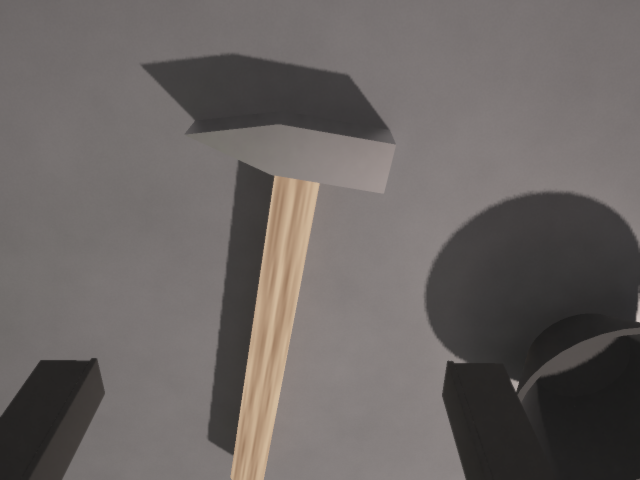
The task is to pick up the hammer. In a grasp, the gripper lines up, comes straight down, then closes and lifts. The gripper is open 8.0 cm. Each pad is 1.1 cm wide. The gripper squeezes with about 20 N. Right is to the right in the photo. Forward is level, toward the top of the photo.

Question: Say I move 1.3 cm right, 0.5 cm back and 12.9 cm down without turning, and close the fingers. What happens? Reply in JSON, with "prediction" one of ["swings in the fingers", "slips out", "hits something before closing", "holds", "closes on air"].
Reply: {"prediction": "holds"}

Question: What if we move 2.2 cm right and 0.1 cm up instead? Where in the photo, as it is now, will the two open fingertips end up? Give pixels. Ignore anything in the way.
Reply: [196, 377] and [540, 380]
